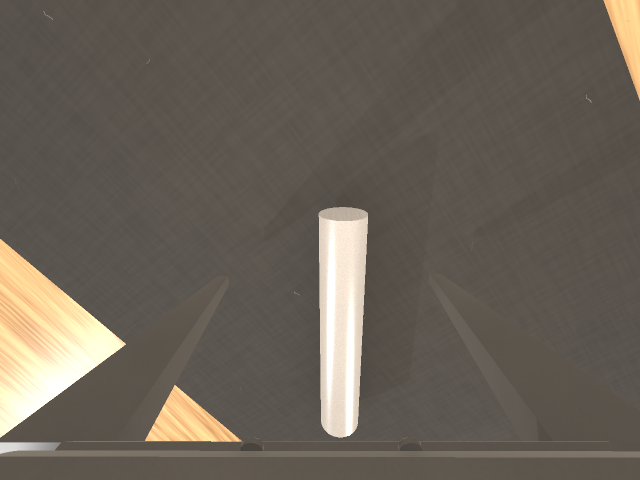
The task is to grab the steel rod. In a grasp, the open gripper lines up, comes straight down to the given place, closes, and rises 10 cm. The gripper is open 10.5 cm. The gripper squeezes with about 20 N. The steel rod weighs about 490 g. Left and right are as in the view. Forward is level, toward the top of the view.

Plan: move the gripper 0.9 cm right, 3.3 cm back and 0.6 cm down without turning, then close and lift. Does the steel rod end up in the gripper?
Yes
